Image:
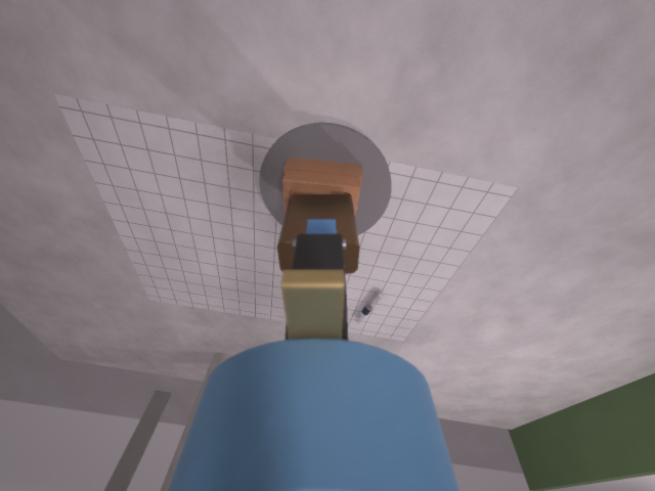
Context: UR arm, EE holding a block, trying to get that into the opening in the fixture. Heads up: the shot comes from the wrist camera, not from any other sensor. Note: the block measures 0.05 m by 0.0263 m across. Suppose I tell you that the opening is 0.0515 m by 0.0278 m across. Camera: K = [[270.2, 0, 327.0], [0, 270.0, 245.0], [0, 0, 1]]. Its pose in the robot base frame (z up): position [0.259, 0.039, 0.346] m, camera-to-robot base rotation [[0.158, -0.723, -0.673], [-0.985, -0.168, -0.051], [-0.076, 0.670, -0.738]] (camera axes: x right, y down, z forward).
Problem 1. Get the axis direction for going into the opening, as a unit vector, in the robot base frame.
[0.00, 0.00, -1.00]
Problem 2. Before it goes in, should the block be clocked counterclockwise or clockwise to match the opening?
clockwise
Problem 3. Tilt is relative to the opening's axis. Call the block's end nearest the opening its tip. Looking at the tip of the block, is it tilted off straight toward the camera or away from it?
Away
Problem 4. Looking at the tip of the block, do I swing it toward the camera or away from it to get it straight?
Toward
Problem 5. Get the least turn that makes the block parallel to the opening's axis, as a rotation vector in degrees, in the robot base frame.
[-3, -6, 0]
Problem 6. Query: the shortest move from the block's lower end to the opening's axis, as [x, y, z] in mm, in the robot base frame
[-1.9, 1.1, 0.0]
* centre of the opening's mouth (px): (320, 204)
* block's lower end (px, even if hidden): (320, 208)
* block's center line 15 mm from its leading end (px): (320, 218)
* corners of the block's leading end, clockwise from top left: (289, 194), (351, 194), (349, 221), (291, 221)
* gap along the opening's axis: 8.9 mm
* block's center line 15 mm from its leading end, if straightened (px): (318, 219)
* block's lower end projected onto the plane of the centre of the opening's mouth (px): (321, 202)
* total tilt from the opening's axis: 7 degrees
